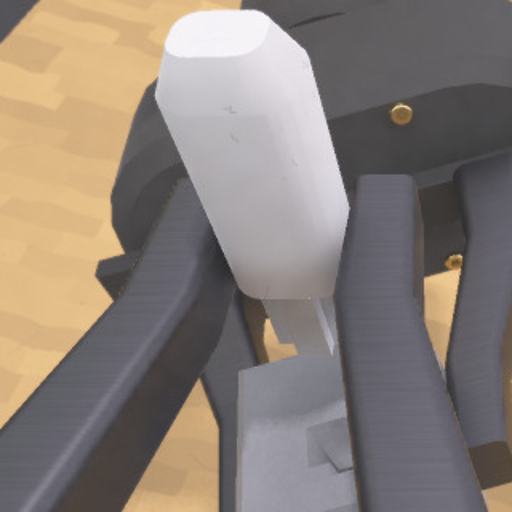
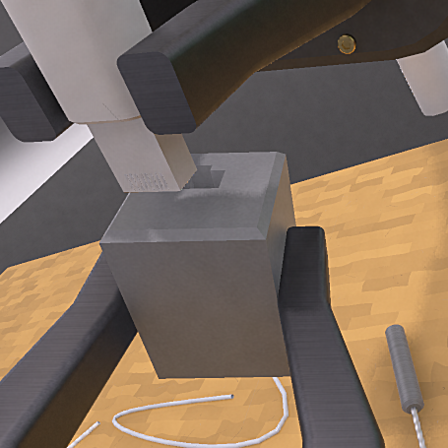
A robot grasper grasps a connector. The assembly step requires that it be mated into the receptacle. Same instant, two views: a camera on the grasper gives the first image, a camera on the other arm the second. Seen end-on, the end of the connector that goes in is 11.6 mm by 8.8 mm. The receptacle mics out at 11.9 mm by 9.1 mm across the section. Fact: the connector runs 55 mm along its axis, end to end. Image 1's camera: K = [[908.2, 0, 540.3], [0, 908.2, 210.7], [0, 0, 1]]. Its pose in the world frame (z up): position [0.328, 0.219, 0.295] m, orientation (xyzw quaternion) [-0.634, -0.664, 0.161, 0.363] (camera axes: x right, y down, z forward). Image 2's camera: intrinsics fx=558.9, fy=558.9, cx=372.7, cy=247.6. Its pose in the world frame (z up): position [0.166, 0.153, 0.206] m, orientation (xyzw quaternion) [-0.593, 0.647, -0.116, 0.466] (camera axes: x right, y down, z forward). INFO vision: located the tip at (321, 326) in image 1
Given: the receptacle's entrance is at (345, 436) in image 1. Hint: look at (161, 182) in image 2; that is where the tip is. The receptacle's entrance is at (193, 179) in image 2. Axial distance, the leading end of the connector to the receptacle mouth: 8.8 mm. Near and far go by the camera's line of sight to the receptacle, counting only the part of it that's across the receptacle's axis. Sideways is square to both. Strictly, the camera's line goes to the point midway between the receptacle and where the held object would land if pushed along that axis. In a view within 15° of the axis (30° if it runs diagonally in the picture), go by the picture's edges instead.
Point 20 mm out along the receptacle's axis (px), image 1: (296, 367)
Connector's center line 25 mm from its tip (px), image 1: (283, 217)
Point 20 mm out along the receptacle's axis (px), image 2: (168, 88)
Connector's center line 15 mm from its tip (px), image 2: (123, 105)
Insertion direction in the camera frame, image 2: [0.03, 0.77, 0.64]
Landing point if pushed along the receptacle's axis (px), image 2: (173, 221)
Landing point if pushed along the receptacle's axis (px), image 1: (341, 357)
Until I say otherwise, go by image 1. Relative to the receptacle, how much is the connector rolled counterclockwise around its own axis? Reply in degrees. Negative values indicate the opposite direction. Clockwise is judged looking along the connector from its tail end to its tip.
-12
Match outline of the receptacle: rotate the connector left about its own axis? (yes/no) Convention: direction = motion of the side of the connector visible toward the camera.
No
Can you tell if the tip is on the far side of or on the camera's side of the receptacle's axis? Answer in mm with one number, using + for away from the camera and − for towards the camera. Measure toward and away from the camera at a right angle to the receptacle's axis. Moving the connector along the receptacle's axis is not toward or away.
13.2
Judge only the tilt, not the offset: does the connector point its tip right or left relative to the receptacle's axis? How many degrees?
8° left
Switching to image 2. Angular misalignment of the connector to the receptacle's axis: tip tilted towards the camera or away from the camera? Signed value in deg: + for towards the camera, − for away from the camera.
3
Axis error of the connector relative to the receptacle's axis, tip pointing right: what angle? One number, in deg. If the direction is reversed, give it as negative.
8
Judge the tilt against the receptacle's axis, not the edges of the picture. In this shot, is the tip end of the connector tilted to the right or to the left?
It's tilted to the right.
